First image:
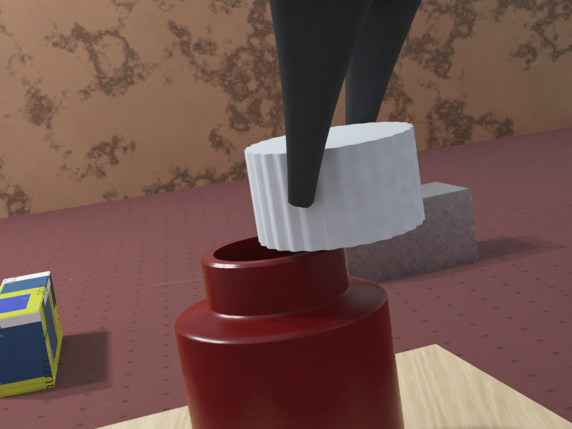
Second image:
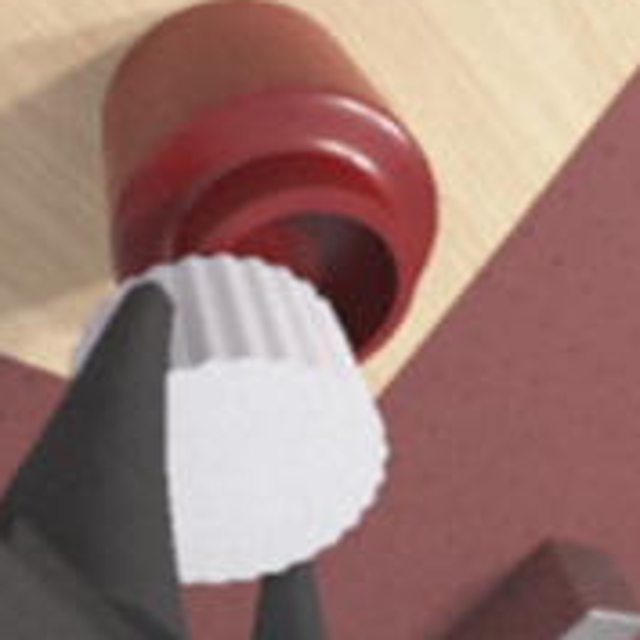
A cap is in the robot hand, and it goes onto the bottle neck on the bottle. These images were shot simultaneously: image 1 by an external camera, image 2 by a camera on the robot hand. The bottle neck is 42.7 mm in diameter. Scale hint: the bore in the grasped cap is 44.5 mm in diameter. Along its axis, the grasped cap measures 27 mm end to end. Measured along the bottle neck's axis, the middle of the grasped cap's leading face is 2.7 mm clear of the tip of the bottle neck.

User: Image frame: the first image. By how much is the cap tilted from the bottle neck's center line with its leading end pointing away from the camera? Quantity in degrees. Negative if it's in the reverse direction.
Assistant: 1.1
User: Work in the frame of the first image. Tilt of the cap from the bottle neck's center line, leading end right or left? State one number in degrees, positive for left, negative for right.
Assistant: -0.4
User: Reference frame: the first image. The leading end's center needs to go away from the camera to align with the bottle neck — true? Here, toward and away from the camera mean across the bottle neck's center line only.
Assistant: Yes
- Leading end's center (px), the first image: (341, 228)
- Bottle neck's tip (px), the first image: (271, 245)
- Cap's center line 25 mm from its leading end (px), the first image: (329, 144)
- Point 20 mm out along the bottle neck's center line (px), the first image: (261, 179)
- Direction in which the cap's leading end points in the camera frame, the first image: [0.15, 0.97, 0.20]
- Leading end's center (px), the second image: (207, 374)
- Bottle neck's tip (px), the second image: (303, 298)
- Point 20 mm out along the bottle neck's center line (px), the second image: (331, 371)
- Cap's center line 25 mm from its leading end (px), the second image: (230, 473)
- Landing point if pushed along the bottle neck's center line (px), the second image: (205, 364)
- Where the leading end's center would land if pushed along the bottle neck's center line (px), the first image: (342, 237)
